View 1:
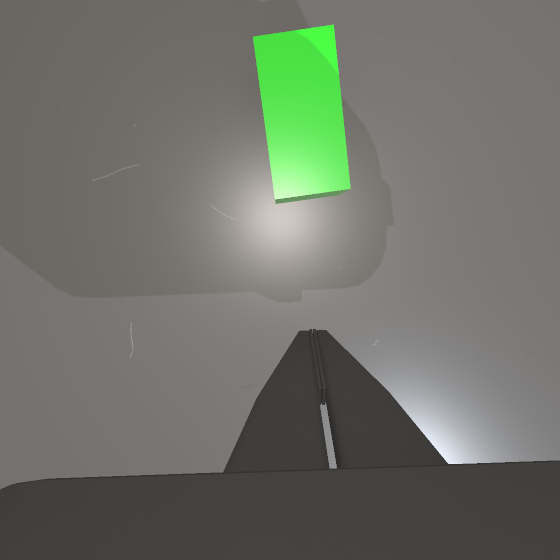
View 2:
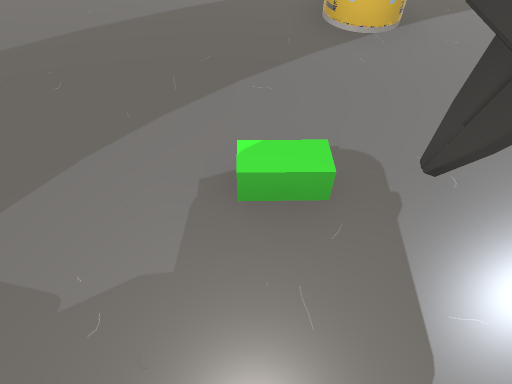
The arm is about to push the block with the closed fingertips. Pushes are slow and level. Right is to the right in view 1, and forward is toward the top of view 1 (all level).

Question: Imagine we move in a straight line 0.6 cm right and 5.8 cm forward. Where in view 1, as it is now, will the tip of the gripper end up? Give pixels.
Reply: (334, 162)

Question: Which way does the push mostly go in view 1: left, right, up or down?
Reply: up

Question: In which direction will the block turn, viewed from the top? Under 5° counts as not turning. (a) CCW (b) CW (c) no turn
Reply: a

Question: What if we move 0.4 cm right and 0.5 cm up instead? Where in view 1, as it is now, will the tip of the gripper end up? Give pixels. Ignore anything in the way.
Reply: (326, 340)

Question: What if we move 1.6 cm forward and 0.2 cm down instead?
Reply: (312, 291)

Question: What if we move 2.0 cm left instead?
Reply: (254, 337)
